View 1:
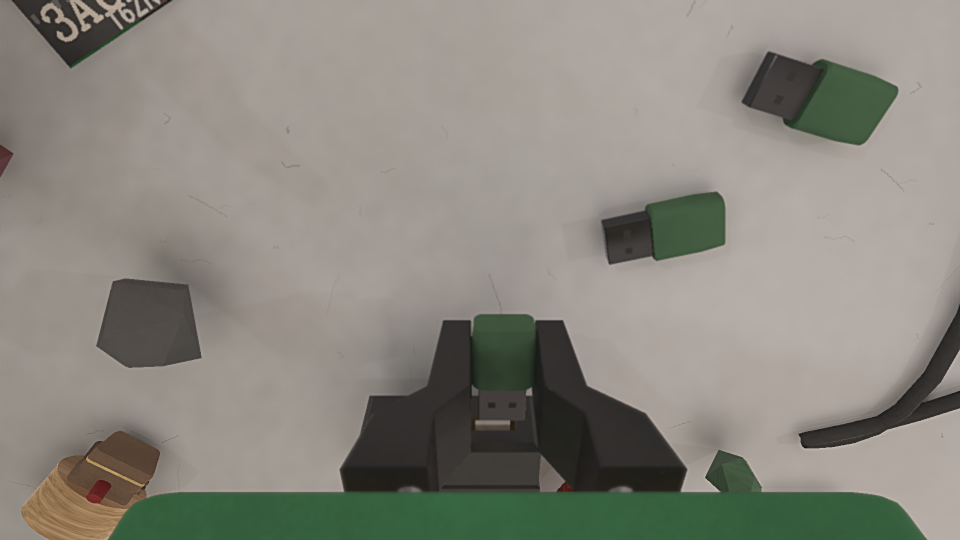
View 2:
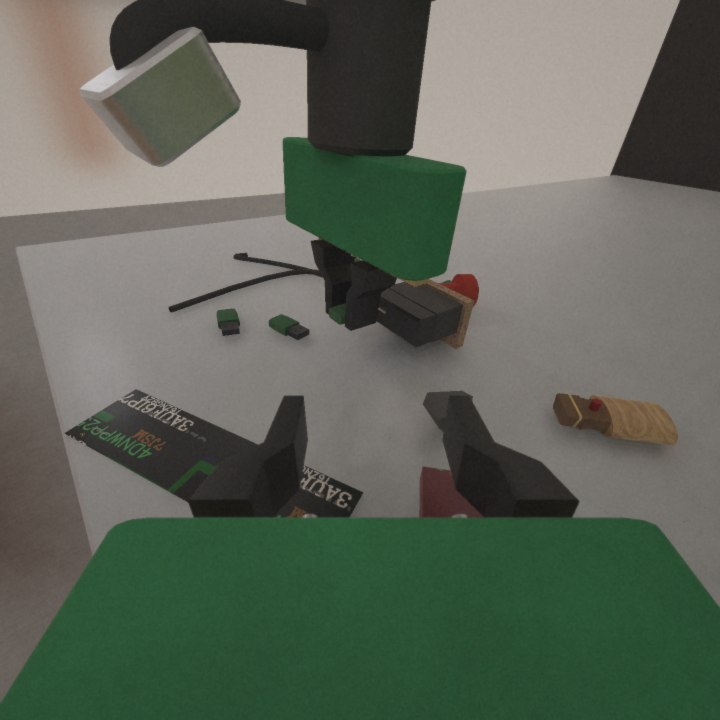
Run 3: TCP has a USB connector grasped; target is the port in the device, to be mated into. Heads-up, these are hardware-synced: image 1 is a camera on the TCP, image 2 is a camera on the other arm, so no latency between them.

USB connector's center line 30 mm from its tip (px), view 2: (335, 316)
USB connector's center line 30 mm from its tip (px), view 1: (504, 323)
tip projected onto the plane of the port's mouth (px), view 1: (500, 432)

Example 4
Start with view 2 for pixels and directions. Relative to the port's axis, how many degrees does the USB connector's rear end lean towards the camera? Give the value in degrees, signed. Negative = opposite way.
0
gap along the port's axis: 7.0 mm

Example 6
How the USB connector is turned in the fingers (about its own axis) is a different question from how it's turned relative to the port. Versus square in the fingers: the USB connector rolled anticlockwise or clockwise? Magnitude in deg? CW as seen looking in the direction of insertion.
0°
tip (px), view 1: (501, 414)
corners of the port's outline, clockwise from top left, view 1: (470, 415), (515, 415), (516, 430), (469, 430)
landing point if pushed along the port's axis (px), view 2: (379, 303)
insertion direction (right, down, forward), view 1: [0.00, 0.85, 0.52]
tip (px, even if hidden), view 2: (371, 306)
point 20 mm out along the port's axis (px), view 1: (493, 368)
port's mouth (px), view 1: (492, 423)
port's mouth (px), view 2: (380, 309)
